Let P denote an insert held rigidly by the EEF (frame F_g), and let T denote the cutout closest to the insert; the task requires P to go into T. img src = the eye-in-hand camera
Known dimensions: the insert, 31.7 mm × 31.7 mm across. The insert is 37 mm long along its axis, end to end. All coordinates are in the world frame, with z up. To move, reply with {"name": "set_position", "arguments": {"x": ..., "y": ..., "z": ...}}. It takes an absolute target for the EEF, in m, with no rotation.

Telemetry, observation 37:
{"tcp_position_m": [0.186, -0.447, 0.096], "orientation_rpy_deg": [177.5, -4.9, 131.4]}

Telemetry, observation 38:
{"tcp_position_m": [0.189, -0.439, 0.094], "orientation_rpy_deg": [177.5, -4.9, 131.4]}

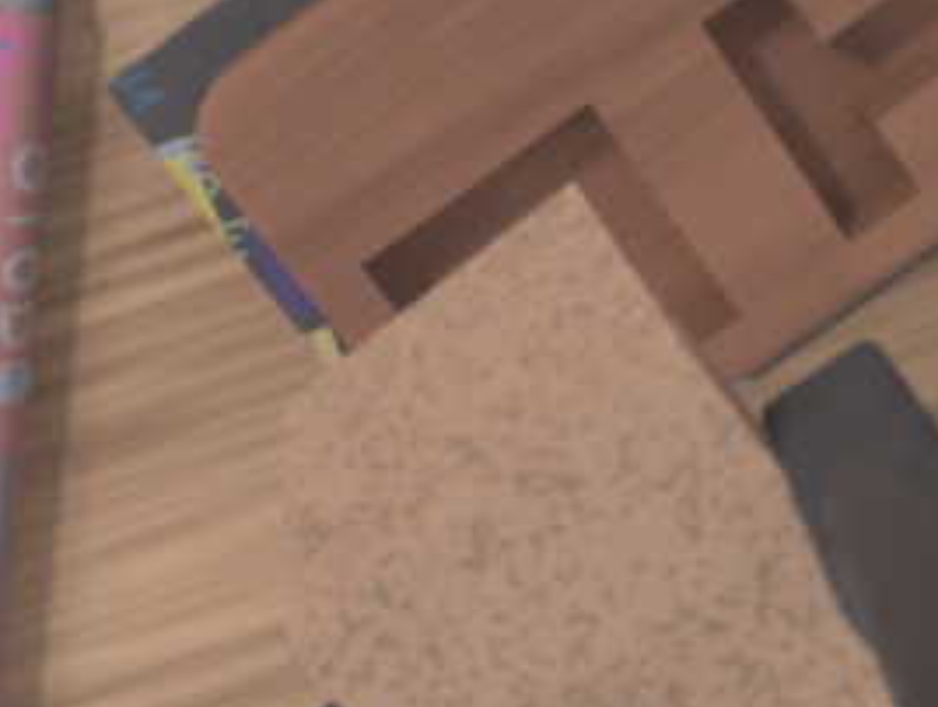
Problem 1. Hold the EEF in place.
{"name": "set_position", "arguments": {"x": 0.189, "y": -0.439, "z": 0.094}}

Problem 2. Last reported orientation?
[177.5, -4.9, 131.4]
